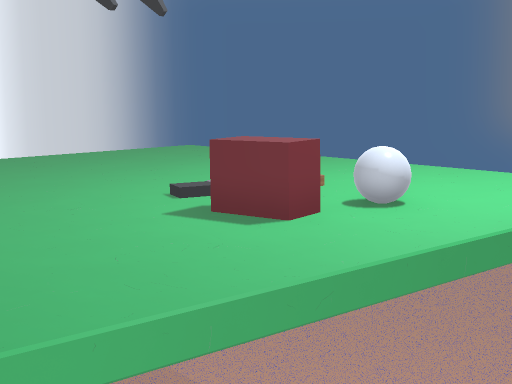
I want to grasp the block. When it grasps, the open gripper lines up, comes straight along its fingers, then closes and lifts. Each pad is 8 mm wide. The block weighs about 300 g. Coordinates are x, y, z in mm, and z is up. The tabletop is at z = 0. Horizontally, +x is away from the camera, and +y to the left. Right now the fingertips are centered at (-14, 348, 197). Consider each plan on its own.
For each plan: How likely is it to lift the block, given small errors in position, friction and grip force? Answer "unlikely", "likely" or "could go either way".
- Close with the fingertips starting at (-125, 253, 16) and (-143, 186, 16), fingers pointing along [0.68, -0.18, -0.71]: unlikely
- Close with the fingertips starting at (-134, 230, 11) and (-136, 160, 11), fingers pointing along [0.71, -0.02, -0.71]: unlikely
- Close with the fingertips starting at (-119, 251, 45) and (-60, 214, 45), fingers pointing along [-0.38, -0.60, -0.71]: likely
